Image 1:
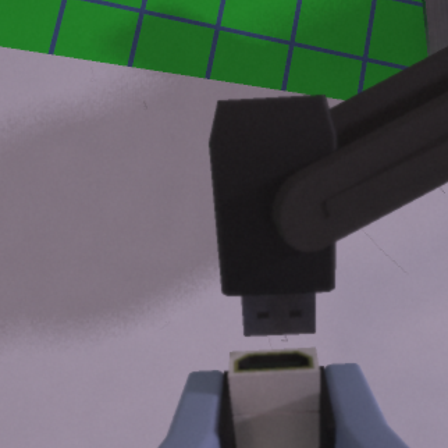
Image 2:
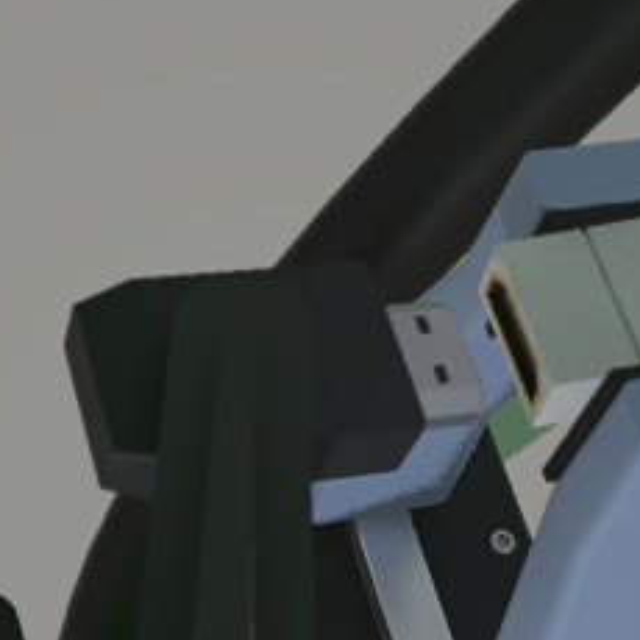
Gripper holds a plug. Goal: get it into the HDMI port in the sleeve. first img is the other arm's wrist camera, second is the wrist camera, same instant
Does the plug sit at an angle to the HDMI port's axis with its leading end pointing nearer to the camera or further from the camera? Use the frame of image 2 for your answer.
Further
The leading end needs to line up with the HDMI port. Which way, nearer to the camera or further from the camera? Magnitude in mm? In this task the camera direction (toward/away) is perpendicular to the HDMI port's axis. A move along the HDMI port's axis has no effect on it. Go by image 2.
1 mm further
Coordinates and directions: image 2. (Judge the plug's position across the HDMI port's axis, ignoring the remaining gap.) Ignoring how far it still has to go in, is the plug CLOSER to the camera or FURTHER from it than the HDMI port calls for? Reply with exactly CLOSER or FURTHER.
CLOSER
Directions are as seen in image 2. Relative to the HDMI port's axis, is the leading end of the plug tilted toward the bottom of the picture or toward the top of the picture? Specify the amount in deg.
4.5° down
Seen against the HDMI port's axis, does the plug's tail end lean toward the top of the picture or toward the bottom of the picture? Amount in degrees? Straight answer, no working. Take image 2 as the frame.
4.5° up
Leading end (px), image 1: (279, 331)
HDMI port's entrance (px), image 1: (273, 361)
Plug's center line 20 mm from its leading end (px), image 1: (275, 228)
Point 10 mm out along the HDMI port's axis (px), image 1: (271, 319)
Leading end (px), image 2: (460, 357)
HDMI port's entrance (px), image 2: (514, 336)
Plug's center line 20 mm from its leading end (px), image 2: (286, 375)
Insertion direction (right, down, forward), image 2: [0.96, -0.20, 0.19]
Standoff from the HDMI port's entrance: 7 mm
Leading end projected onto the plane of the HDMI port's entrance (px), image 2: (520, 345)
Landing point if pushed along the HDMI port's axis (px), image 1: (280, 359)
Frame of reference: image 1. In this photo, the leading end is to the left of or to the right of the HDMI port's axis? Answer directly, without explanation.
Right
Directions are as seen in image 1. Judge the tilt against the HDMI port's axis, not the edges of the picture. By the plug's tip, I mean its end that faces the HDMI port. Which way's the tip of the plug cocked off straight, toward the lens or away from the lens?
Toward
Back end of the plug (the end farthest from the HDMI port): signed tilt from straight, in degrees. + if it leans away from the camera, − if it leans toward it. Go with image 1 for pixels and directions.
10.0°
